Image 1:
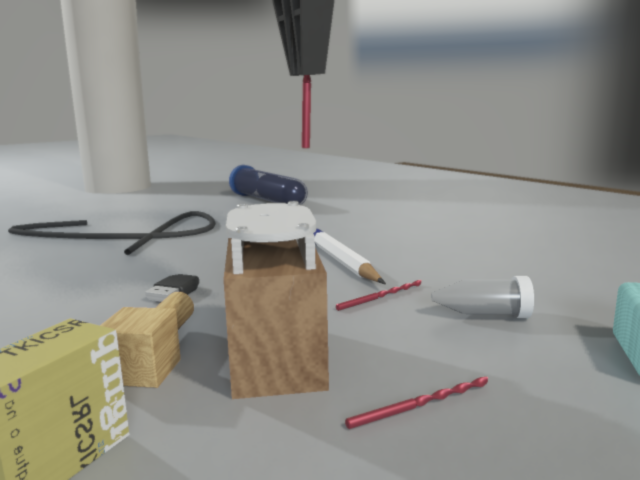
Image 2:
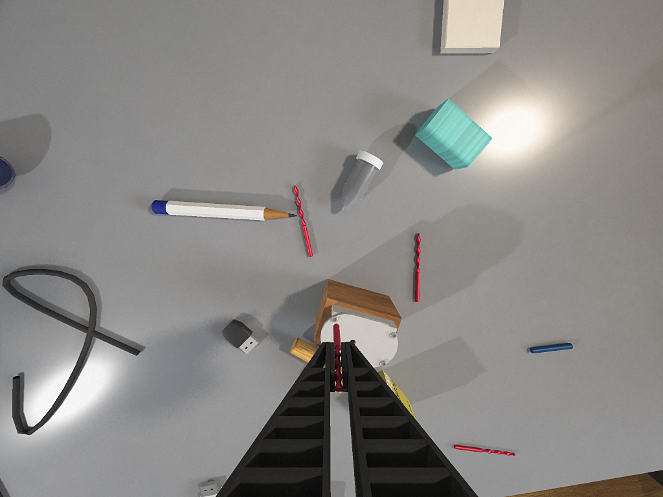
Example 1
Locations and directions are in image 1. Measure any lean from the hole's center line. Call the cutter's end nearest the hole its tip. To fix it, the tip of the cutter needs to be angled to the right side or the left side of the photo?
It needs to be angled to the right side.
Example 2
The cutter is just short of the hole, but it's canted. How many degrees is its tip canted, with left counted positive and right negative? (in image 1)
+3°
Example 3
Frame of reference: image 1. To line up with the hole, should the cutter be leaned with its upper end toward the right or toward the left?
Its upper end should be leaned toward the left.
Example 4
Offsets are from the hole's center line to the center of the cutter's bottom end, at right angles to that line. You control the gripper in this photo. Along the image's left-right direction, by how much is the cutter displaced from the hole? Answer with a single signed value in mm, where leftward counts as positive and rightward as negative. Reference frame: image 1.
-17 mm
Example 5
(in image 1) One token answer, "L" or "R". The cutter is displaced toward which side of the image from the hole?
R
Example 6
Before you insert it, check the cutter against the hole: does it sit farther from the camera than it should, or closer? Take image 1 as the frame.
Farther
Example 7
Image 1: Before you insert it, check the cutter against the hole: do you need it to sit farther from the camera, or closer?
Closer
